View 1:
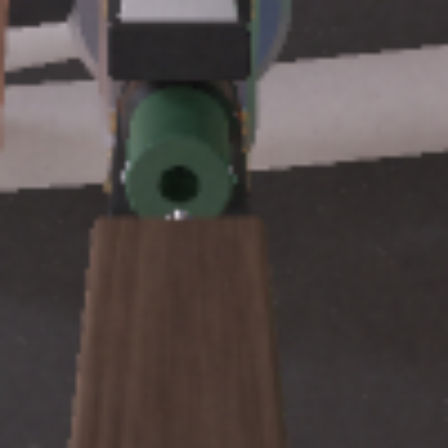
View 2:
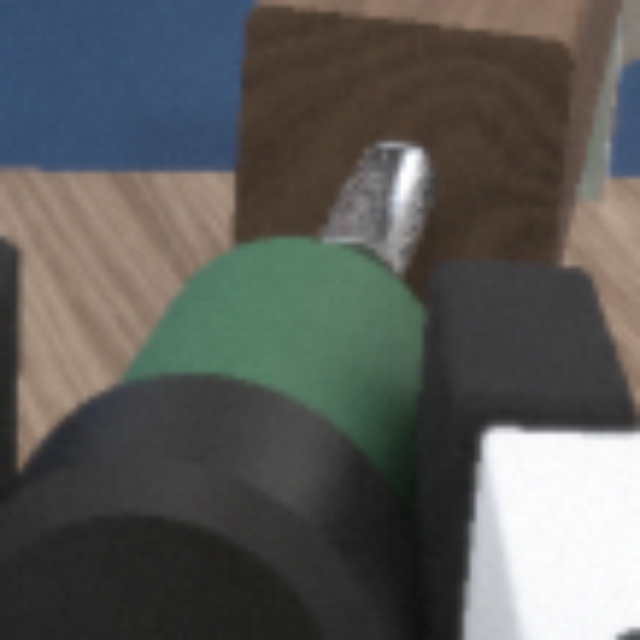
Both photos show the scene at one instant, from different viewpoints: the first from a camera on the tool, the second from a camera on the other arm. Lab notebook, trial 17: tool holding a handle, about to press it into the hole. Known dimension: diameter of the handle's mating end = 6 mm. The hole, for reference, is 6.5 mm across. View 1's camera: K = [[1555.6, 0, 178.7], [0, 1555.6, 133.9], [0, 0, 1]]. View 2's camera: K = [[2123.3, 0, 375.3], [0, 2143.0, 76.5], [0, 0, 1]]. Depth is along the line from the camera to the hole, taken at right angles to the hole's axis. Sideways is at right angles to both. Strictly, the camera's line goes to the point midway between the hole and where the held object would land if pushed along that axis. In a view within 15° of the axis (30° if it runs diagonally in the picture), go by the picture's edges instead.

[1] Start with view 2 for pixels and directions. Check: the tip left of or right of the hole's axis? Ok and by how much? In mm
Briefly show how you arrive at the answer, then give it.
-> Tip at (348, 281), hole at (302, 374)
Gap along the axis ≈ 13.7 mm
Pushed straight in, it lands at (303, 375)
Its miss has a component of 2.0 px right
Scale that way ≈ 18.14 px/mm
Offset = 2.0 / 18.14 = 0.1 mm
Answer: 0.1 mm right
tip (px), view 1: (179, 227)
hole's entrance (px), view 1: (179, 185)
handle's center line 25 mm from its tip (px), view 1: (179, 318)
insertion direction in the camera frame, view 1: [0.00, -0.42, 0.91]
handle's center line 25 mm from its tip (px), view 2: (411, 148)
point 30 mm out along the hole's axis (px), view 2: (390, 188)
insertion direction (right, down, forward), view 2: [-0.17, 0.29, -0.94]
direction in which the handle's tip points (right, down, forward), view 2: [-0.17, 0.29, -0.94]
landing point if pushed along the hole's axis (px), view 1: (179, 185)
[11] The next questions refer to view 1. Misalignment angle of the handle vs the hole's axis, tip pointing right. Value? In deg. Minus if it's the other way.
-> 0
